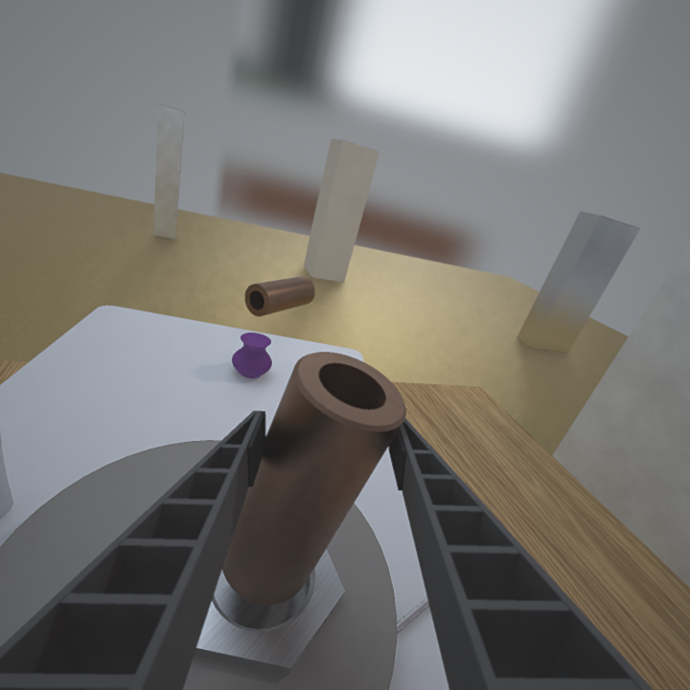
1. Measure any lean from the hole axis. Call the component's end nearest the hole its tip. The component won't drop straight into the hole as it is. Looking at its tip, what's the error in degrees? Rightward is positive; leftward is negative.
-8°
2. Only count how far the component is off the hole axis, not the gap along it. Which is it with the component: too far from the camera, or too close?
Too far from the camera, 2.6 mm.
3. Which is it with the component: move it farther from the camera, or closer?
Move it closer to the camera, 2.6 mm.
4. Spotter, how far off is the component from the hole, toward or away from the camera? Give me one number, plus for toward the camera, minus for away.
-2.6 mm
